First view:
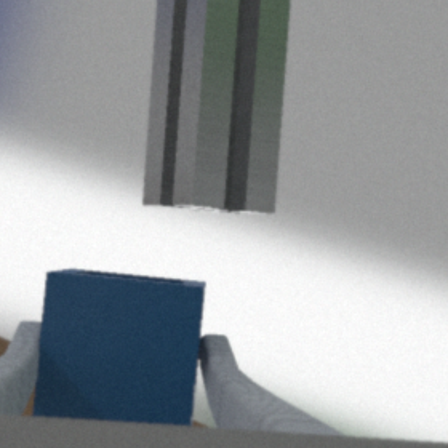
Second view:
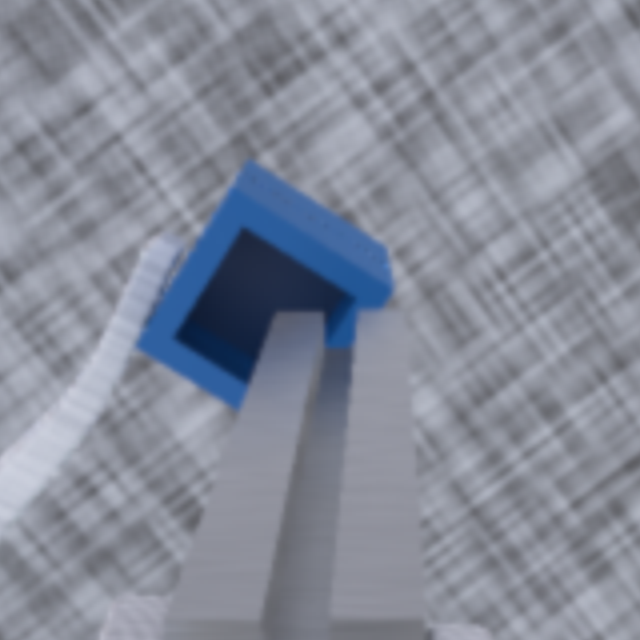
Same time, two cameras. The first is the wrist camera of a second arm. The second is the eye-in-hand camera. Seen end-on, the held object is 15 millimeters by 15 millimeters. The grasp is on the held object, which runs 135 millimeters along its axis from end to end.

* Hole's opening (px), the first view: [132, 276]
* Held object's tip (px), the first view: [207, 209]
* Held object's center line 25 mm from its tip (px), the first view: [219, 49]
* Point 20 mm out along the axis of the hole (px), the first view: [145, 148]
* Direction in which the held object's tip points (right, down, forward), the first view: [-0.07, 1.00, 0.02]
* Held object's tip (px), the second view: [342, 375]
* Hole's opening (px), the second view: [264, 318]
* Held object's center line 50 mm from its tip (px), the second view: [332, 458]
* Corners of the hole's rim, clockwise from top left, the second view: [243, 225], [357, 298], [285, 409], [172, 338]
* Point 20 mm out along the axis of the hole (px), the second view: [259, 344]
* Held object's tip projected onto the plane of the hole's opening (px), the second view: [342, 358]
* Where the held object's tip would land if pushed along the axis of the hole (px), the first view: [200, 283]

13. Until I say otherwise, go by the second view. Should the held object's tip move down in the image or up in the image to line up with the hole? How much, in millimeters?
Up, 5.0 mm

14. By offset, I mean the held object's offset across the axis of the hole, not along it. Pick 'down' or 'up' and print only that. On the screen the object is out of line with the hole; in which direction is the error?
down

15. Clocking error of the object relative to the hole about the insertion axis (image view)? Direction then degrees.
CCW 34 deg

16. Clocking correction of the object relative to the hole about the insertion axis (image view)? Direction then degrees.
CW 34 deg

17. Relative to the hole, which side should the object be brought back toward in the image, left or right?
Left

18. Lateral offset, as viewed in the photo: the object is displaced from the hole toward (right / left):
Right

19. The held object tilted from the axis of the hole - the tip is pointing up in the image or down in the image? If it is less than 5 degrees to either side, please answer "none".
none

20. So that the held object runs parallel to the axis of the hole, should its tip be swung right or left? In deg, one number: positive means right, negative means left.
-1

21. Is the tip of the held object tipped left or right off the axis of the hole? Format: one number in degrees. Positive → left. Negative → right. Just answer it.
-1

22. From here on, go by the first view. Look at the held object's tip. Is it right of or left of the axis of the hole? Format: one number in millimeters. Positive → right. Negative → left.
10.6

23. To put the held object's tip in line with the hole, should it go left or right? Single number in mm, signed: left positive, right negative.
10.6
